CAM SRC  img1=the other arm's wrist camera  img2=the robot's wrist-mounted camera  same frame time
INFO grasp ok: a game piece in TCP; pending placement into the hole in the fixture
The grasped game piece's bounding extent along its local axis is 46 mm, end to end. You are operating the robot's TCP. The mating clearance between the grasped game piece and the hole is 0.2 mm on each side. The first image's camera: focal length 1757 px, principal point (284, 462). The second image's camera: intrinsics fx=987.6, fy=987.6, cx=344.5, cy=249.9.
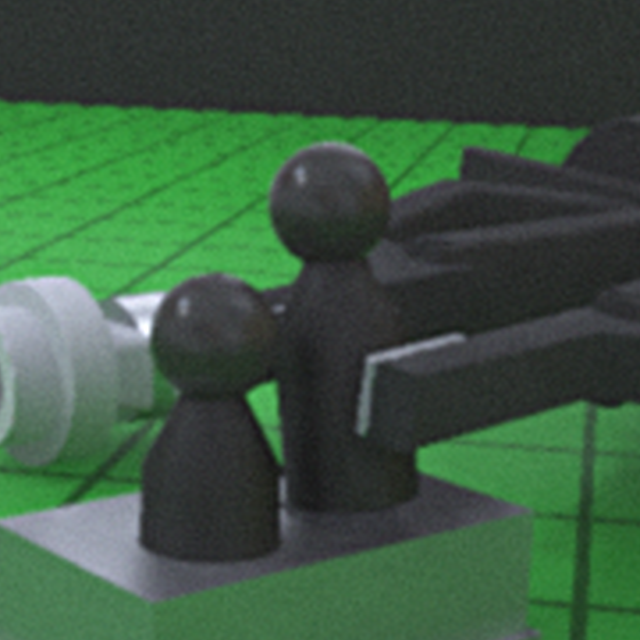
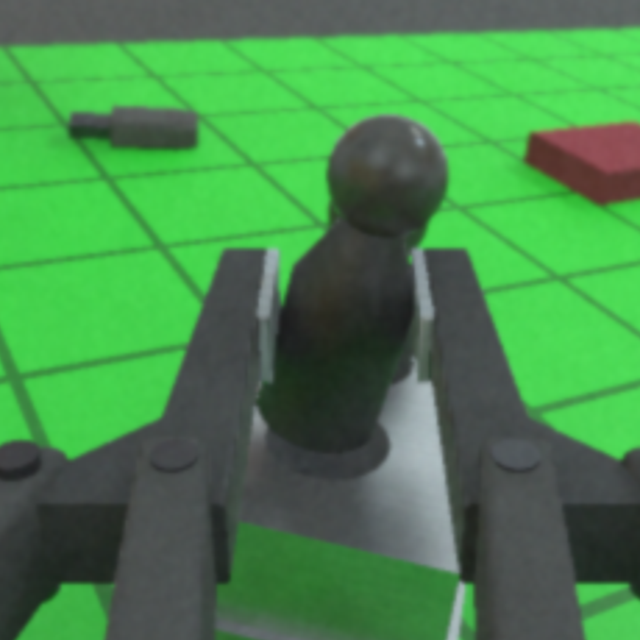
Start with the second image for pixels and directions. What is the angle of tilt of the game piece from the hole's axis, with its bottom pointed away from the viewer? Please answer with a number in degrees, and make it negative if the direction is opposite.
-0.6
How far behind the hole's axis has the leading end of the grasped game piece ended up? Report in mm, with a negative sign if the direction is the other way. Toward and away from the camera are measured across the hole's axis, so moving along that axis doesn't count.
2.1
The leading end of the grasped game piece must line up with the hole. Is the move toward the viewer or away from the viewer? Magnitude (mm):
toward, 2.1 mm
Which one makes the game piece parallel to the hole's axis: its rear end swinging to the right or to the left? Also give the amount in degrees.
left, 8.5 degrees
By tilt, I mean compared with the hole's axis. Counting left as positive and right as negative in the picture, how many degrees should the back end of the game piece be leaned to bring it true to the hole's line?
8.5°
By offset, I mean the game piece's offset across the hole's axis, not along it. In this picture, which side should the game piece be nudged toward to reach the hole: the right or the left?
It should be nudged toward the right.
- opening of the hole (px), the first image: (349, 509)
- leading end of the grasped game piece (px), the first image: (353, 499)
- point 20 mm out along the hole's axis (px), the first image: (356, 362)
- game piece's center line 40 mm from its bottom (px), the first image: (328, 192)
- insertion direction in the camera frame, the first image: [-0.03, 0.96, 0.28]
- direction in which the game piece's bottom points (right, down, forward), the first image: [0.09, 0.98, 0.19]
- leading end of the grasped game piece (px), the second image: (315, 415)
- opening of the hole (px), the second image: (328, 438)
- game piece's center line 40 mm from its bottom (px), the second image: (391, 164)
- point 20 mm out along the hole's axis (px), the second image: (342, 318)
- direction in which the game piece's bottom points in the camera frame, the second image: [-0.25, 0.87, 0.42]
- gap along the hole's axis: 2.3 mm
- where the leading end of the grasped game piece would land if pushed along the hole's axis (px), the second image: (314, 428)
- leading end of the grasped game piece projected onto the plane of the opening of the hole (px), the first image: (352, 516)
